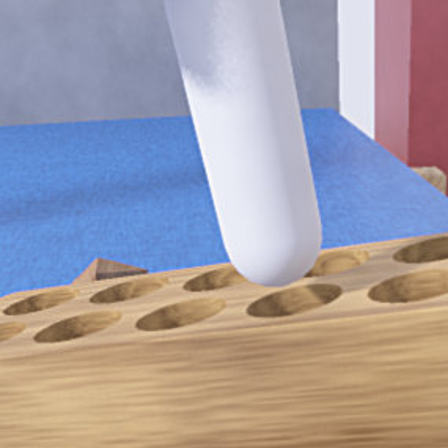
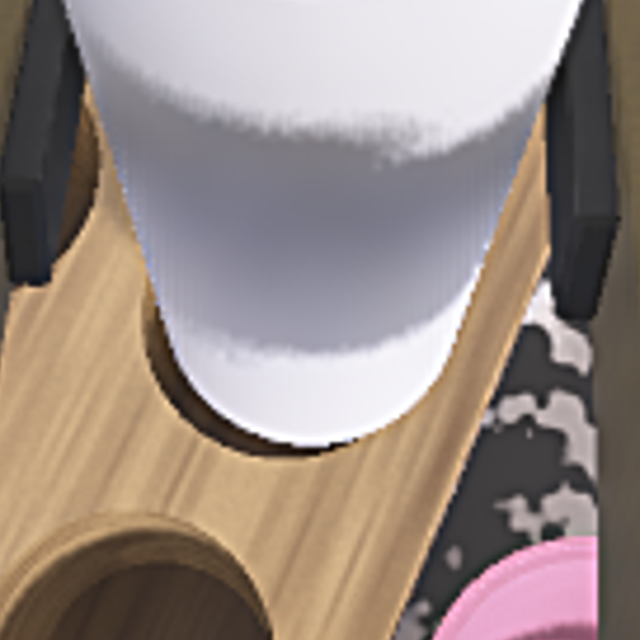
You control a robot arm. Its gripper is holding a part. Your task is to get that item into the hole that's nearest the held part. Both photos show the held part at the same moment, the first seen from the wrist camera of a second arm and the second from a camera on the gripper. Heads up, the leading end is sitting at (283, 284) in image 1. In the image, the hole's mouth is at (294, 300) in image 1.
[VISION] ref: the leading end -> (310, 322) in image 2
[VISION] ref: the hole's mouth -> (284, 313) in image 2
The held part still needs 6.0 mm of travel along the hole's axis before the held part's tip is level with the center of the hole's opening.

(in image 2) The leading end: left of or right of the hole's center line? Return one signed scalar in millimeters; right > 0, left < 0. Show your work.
Leading end at (310, 322), hole at (284, 313)
Gap along the axis ≈ 6.0 mm
Pushed straight in, it lands at (310, 334)
Its miss has a component of 25.7 px right
Scale that way ≈ 9.53 px/mm
Offset = 25.7 / 9.53 = 2.7 mm
So: 2.7
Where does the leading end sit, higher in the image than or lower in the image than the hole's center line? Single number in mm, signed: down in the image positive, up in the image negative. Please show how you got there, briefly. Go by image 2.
Leading end at (310, 322), hole at (284, 313)
Gap along the axis ≈ 6.0 mm
Pushed straight in, it lands at (310, 334)
Its miss has a component of 21.3 px down in the image
Scale that way ≈ 9.5 px/mm
Offset = 21.3 / 9.5 = 2.2 mm
So: 2.2
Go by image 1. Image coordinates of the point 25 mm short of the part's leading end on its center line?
(263, 193)
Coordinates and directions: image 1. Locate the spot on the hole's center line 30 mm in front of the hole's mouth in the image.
(271, 194)
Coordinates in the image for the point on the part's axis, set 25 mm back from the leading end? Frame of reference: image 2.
(312, 265)
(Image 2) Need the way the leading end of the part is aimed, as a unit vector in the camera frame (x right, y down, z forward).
[-0.01, 0.38, 0.92]
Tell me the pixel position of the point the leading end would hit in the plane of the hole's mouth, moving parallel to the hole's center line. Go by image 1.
(288, 304)
